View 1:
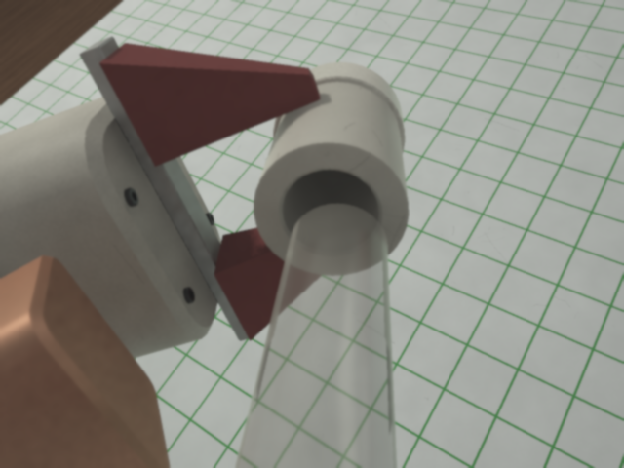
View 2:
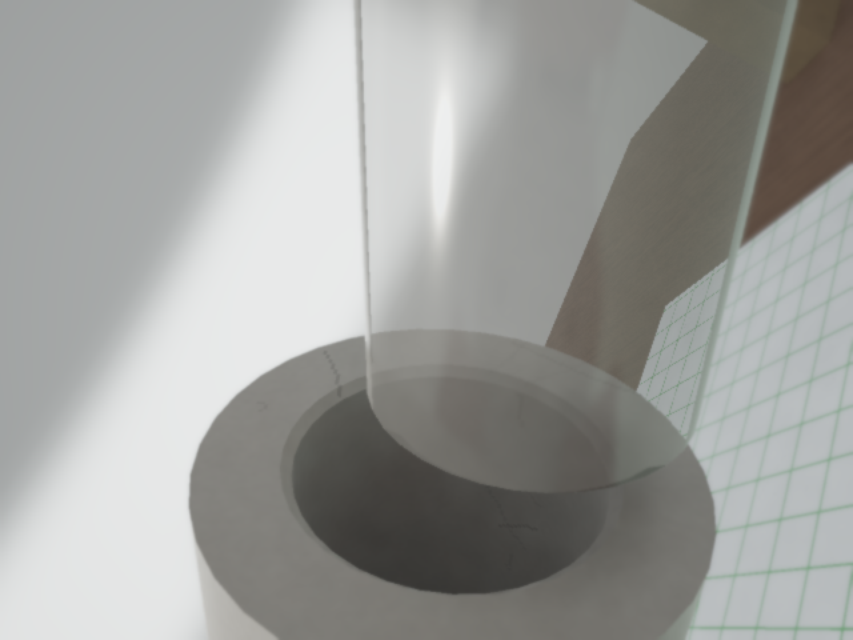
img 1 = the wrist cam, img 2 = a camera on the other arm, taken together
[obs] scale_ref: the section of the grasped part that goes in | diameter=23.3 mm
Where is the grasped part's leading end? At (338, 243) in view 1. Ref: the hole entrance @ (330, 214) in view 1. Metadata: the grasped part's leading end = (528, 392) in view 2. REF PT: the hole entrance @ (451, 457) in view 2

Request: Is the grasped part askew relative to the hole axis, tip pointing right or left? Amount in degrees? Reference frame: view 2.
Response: Right, 2°

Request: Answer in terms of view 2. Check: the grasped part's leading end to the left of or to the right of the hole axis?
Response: Right

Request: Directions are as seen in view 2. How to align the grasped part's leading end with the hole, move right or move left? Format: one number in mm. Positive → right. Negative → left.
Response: -5.1

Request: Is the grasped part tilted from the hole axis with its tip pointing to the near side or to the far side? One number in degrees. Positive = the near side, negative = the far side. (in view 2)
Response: 0

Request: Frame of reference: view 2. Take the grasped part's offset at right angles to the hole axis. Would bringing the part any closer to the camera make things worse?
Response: No

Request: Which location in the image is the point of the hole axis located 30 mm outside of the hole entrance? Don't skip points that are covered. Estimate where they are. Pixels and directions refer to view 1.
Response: (321, 293)

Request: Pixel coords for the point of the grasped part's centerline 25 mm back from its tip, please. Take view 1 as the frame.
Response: (332, 310)

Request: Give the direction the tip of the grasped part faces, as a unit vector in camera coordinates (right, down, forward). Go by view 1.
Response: [0.10, -0.52, 0.85]

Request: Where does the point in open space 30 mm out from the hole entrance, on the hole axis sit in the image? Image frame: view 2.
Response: (487, 39)

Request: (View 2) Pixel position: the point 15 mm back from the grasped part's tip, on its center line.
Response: (546, 194)

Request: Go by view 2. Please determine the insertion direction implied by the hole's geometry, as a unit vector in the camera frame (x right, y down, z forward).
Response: [-0.05, 0.87, 0.50]

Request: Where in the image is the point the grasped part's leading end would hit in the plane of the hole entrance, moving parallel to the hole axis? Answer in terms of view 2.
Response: (519, 455)

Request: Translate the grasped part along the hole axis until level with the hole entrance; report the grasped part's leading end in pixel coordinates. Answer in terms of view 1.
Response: (339, 230)

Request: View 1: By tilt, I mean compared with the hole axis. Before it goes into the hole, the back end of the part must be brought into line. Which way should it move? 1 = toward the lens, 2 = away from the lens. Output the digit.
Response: 2

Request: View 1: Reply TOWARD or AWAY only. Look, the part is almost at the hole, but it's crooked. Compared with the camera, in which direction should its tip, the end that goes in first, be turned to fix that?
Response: TOWARD
